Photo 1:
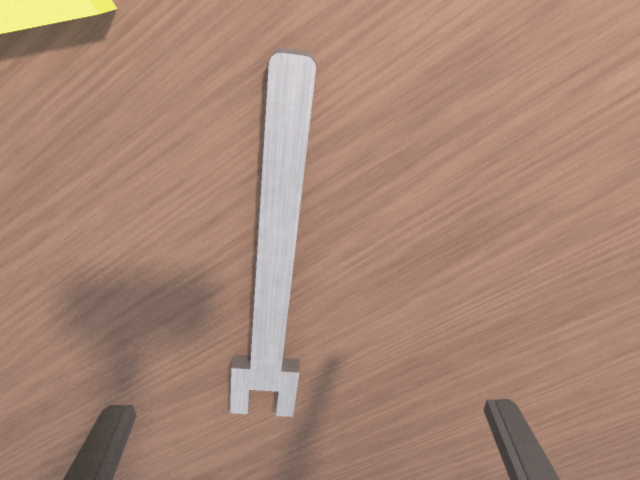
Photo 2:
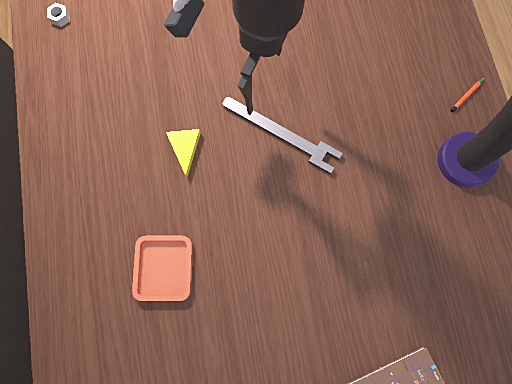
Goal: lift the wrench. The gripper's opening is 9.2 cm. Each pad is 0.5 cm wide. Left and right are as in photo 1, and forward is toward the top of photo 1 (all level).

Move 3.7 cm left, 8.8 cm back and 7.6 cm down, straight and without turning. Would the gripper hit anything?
No.

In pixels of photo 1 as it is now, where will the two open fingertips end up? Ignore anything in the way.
(148, 393) and (328, 391)

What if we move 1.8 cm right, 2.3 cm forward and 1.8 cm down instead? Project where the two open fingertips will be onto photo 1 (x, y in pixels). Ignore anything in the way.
(207, 294) and (545, 291)

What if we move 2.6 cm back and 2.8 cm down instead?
(178, 386) and (442, 382)

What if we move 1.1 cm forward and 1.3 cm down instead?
(141, 342) and (477, 338)

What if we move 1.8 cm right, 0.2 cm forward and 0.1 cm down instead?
(205, 399) and (552, 394)

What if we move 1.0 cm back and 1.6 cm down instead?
(160, 383) and (460, 379)

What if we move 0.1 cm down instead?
(136, 406) and (483, 401)

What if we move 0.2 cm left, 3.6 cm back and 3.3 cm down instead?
(181, 394) and (430, 390)
